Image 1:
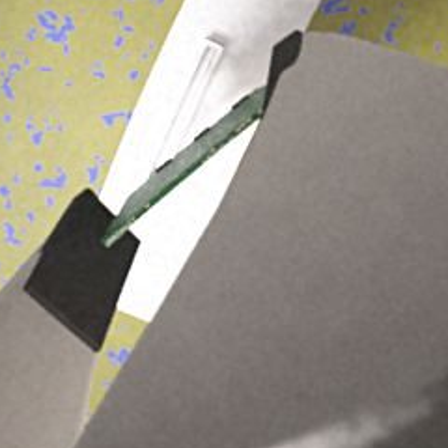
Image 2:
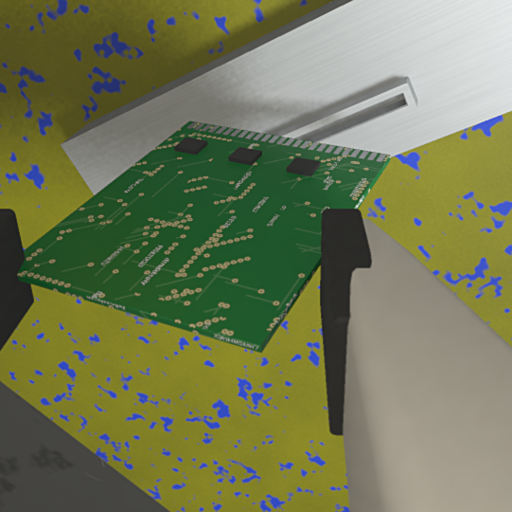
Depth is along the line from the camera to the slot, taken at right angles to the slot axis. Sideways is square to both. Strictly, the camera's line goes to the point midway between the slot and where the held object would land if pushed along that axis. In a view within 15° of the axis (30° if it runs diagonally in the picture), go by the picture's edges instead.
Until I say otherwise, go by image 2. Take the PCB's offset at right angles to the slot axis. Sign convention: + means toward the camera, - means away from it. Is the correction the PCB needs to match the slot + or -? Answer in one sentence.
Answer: The correction is -.
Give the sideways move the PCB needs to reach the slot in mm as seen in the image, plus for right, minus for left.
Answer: +5.5 mm
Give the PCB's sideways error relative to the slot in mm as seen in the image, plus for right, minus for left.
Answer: -5.5 mm
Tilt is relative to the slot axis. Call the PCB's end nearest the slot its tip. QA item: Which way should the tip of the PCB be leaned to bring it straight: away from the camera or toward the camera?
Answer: The tip should be leaned 11° away from the camera.
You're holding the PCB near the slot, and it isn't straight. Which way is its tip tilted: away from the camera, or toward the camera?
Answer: toward
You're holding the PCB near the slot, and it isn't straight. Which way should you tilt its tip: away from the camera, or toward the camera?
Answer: away
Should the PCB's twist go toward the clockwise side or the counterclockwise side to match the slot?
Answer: counterclockwise
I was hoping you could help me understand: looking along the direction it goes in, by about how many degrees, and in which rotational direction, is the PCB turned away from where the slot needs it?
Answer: 26° clockwise
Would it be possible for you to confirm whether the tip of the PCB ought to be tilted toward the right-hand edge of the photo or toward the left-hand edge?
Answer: It ought to be tilted toward the left-hand edge.
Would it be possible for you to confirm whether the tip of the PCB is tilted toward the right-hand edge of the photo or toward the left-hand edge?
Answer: It is tilted toward the right-hand edge.
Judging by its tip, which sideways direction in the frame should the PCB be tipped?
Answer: Left
